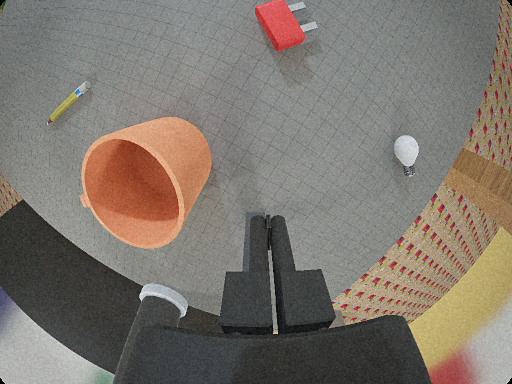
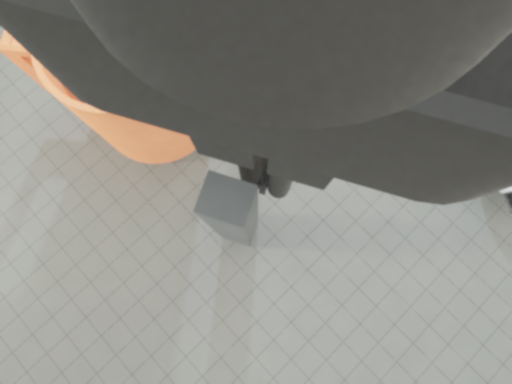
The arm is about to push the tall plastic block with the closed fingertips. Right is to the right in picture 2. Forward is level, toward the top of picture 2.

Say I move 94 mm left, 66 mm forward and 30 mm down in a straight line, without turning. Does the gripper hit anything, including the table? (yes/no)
yes
